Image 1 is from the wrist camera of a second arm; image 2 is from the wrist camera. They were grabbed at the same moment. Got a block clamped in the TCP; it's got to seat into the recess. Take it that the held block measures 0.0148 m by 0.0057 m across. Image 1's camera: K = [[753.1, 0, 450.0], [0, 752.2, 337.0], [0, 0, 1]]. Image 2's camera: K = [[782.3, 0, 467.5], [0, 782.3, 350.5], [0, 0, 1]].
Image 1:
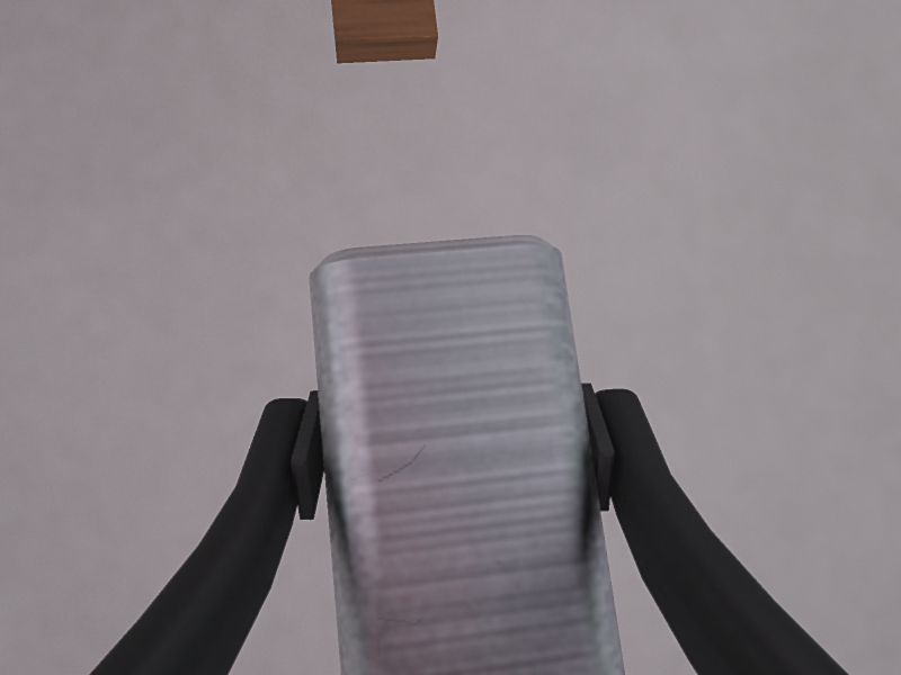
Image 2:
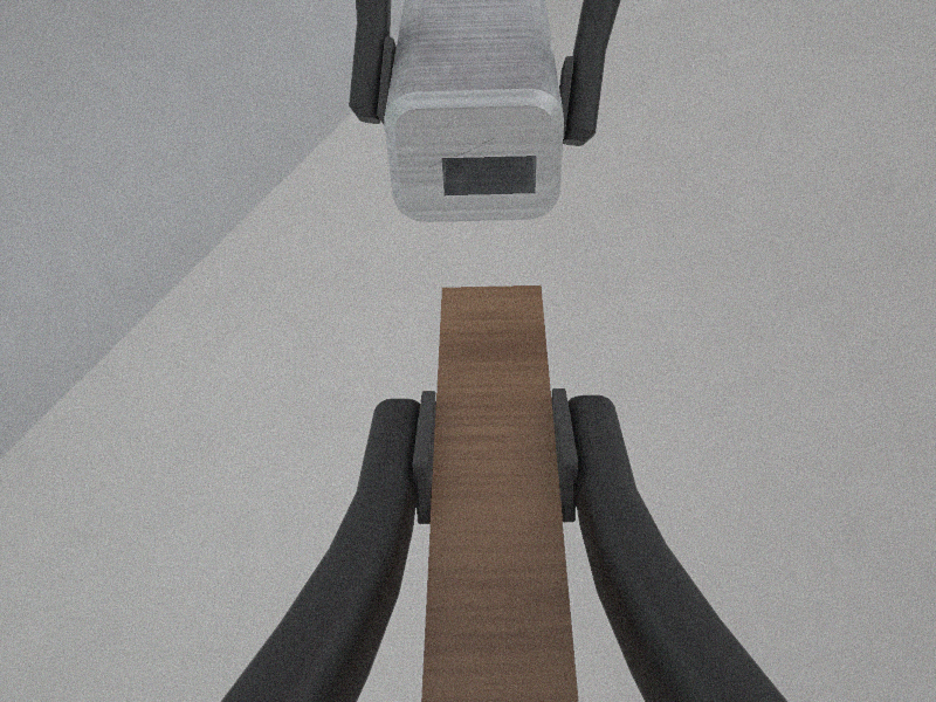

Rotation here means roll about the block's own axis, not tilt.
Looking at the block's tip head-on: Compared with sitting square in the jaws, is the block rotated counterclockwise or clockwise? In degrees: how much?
0°
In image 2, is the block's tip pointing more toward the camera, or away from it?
away
